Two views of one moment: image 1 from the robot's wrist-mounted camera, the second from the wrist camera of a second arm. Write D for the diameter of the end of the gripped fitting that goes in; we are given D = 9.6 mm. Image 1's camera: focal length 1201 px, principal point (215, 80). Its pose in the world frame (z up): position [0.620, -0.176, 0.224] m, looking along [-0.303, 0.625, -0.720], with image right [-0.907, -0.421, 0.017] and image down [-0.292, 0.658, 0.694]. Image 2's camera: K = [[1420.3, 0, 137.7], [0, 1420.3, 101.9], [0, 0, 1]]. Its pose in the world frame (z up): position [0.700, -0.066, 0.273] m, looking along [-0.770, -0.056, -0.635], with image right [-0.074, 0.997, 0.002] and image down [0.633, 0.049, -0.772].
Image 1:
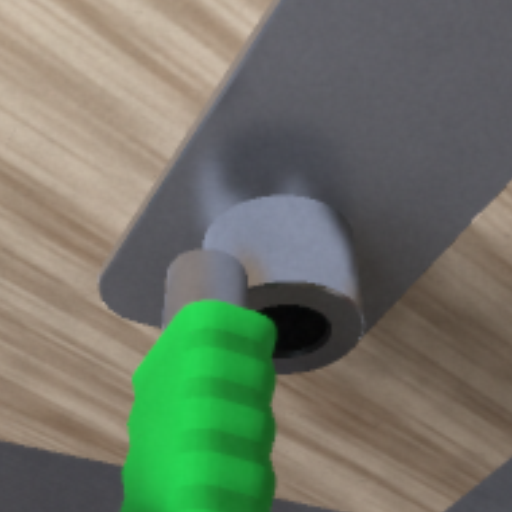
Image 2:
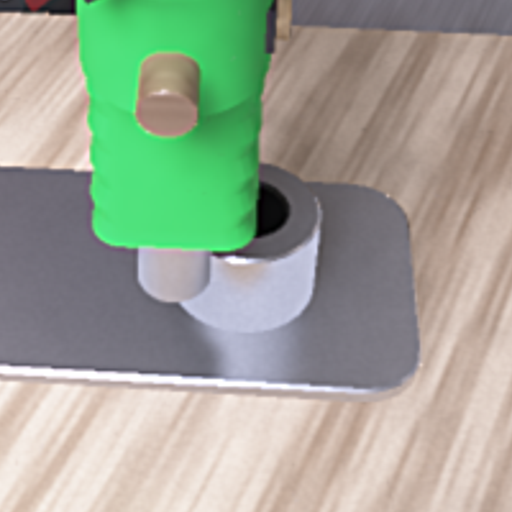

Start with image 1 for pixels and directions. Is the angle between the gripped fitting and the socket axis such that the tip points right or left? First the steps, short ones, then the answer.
Tip at (207, 273)
20 mm back along its center line: (198, 420)
If it were straight, that would be at (209, 424)
The difference has a component of 10.2 px left
At about 9.34 px/mm, that's 10.2 / 9.34 = 1.1 mm
Its tail end leans asin(1.1 / 20) = 3° that way, so its tip points right
Final answer: Right
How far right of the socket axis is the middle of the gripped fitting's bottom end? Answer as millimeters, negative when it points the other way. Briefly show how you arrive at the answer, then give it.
Tip at (207, 273), socket at (284, 332)
Gap along the axis ≈ 1.8 mm
Pushed straight in, it lands at (207, 261)
Its miss has a component of 74.5 px left
Scale that way ≈ 8.03 px/mm
Offset = 74.5 / 8.03 = 9.3 mm
Final answer: -9.3
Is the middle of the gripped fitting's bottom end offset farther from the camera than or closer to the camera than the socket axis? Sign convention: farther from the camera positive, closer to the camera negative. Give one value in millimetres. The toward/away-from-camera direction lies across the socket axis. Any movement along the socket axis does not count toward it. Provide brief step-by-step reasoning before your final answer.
Image 1: tip at (207, 273), socket at (284, 332)
Image 2: tip at (174, 275), socket at (247, 208)
Let g be the gap along the axis, d the offset away from image 1's camera, and s the offset to the right in image 1
s ≈ -9.3 mm
In image 1 it looks -7.3 mm out along the axis: 0.83 g + 0.56 d + 0.02 s = -7.3
In image 2 it looks -8.9 mm across the axis (right is positive): 0.87 d - 0.49 s = -8.9
Solving: g = 1.9 mm, d = -15.5 mm
Final answer: -15.5
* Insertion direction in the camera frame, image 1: [-0.02, -0.69, 0.72]
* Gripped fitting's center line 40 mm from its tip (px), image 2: (175, 44)
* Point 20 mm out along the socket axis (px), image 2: (254, 97)
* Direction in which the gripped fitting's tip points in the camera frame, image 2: [0.01, 0.73, 0.69]
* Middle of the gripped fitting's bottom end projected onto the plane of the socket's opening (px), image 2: (174, 284)
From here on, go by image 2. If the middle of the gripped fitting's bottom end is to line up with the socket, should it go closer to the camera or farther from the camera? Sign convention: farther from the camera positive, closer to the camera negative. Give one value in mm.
15.3
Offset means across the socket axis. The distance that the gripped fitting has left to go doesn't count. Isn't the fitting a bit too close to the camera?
Yes
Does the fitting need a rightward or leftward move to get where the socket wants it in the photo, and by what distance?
Rightward, 9.4 mm
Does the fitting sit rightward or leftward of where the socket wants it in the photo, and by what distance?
Leftward, 9.4 mm
